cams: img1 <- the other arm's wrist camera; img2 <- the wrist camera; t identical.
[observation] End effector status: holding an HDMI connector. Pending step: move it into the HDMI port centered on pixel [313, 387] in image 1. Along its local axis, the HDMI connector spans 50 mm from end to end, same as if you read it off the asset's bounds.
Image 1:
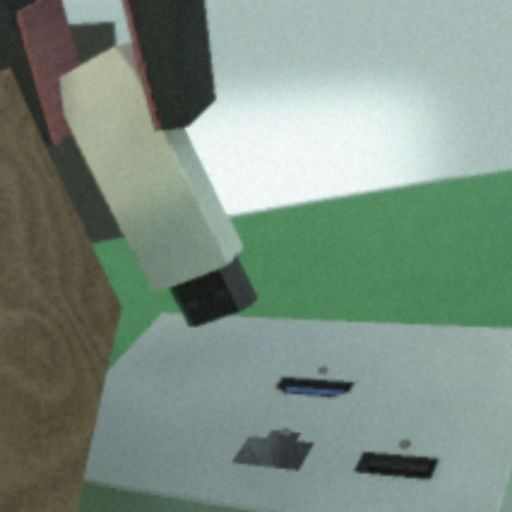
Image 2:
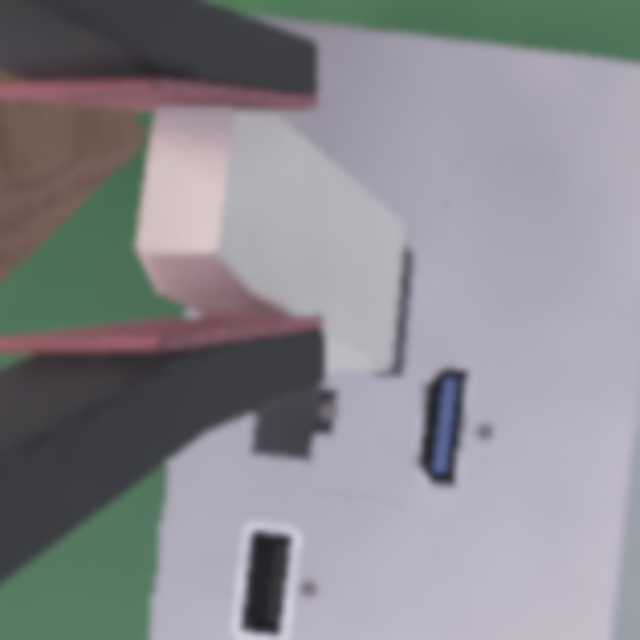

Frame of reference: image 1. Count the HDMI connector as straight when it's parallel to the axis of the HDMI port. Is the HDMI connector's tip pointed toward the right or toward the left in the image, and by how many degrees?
Toward the right, 13.1°
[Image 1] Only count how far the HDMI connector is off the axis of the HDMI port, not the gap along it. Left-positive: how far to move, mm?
-13 mm
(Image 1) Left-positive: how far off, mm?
13 mm
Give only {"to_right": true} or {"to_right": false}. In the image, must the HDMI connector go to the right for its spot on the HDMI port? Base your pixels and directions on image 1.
{"to_right": true}
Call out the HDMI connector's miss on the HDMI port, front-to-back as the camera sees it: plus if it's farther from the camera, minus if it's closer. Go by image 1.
+6 mm
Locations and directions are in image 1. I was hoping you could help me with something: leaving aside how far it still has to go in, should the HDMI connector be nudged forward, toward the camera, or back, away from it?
forward
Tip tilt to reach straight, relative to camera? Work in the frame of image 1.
12.7° away from the camera.
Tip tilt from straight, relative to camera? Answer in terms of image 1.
12.7° toward the camera.
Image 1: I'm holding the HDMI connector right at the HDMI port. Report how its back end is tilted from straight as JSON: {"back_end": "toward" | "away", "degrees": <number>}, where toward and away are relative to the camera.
{"back_end": "away", "degrees": 12.7}
